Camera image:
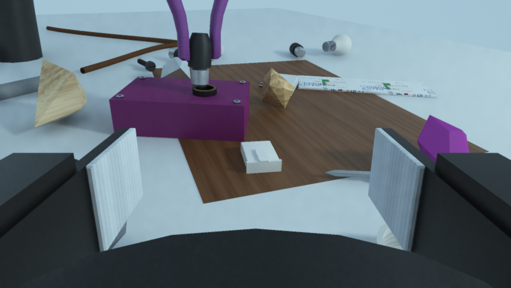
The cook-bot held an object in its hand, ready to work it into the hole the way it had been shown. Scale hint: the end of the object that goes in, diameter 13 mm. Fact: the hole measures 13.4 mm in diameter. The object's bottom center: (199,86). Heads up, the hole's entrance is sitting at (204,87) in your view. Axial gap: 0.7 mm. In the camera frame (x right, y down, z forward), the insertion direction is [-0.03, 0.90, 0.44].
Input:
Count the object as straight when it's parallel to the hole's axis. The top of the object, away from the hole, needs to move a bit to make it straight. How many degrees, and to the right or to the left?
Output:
3° to the left
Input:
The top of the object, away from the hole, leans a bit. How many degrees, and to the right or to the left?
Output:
3° to the right
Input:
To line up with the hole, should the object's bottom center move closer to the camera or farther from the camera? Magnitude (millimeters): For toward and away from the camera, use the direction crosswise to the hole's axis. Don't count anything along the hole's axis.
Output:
Unclear from this view: probably between 11.0 mm closer and 0.0 mm. A closer look or another angle would help.
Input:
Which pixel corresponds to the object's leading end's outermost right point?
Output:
(205,86)
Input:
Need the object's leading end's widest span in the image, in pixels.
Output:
13 px
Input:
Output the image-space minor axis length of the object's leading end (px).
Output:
2 px
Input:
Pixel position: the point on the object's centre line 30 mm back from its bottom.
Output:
(199,43)
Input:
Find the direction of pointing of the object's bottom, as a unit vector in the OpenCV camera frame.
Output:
[-0.06, 0.94, 0.32]
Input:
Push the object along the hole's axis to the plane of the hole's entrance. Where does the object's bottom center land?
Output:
(199,87)
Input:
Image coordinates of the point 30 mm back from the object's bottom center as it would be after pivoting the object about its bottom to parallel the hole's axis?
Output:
(197,43)
